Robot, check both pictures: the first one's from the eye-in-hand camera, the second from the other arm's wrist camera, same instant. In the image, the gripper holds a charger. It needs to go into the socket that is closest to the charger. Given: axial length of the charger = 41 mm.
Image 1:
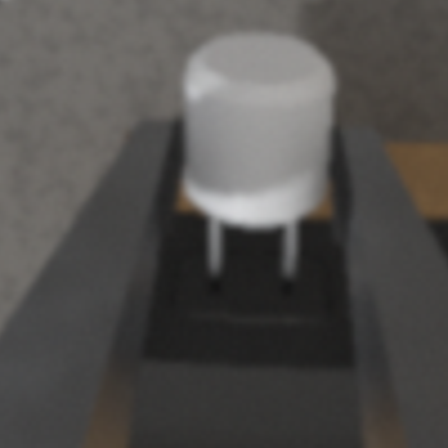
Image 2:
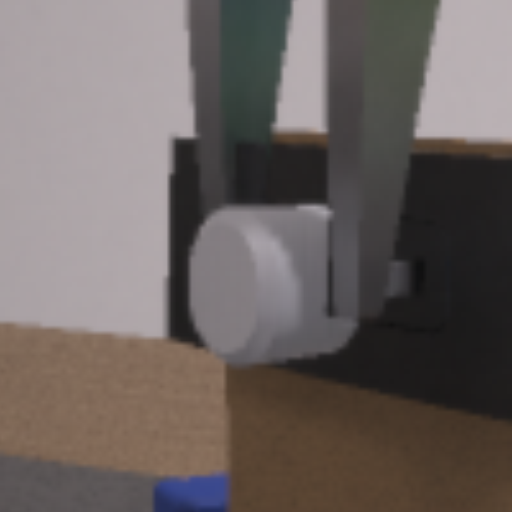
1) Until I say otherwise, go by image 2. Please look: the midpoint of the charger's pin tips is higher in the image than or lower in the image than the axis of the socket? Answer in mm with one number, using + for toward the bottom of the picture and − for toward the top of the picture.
0.0

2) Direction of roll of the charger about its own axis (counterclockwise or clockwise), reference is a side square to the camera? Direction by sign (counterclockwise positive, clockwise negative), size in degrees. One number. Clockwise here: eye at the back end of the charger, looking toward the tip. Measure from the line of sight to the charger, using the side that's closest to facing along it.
-10.3

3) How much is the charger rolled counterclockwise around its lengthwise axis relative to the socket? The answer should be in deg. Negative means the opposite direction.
0.0

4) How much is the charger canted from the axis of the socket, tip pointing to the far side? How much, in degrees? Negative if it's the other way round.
-0.3
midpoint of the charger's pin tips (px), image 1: (252, 269)
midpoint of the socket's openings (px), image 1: (251, 284)
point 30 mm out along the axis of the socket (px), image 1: (256, 138)
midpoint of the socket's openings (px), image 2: (395, 272)
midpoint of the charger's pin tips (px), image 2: (384, 273)
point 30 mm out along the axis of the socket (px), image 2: (285, 282)
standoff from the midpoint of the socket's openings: 3.4 mm
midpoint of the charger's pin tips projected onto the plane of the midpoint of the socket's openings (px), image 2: (395, 272)
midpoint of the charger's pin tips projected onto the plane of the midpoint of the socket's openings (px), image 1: (251, 284)
